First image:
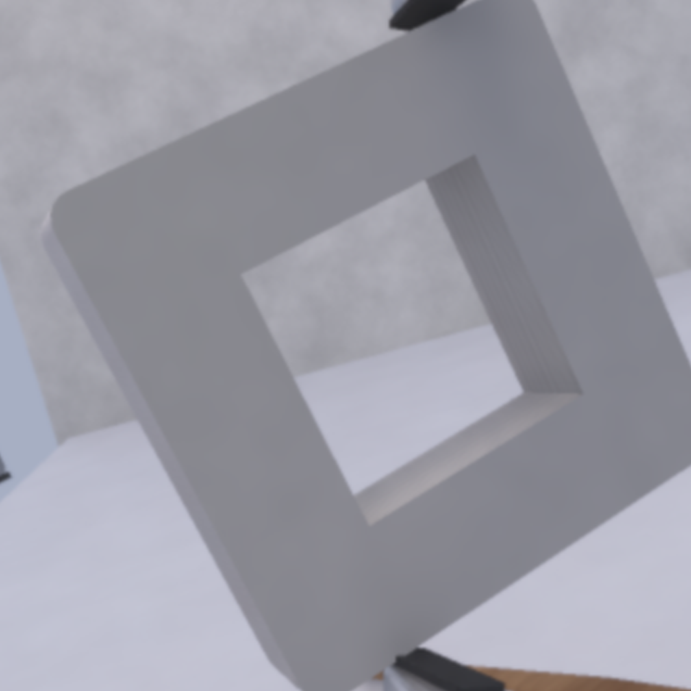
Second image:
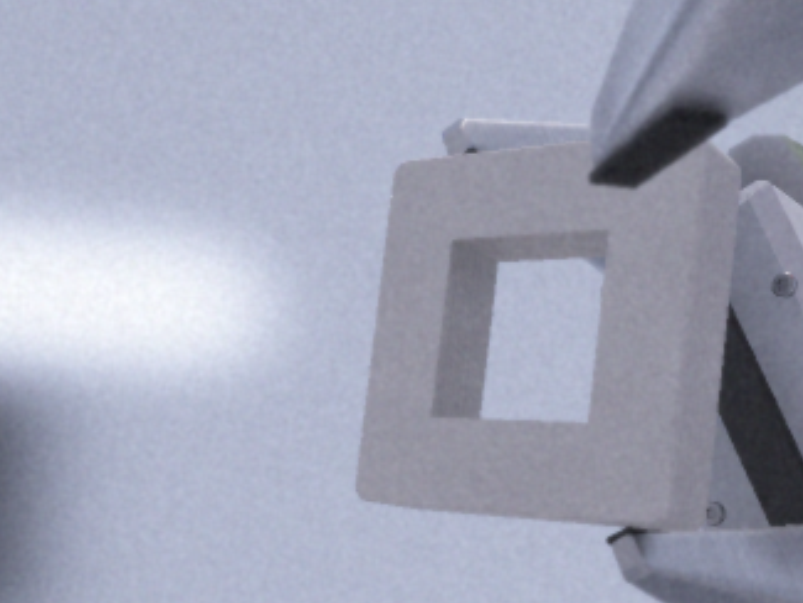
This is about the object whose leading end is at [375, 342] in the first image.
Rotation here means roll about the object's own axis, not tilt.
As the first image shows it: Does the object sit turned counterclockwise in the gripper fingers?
yes

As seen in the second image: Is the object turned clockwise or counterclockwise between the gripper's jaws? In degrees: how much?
clockwise, 30°

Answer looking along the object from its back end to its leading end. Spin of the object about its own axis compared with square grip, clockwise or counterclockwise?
counterclockwise

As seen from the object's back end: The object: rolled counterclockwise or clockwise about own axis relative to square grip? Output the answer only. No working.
counterclockwise
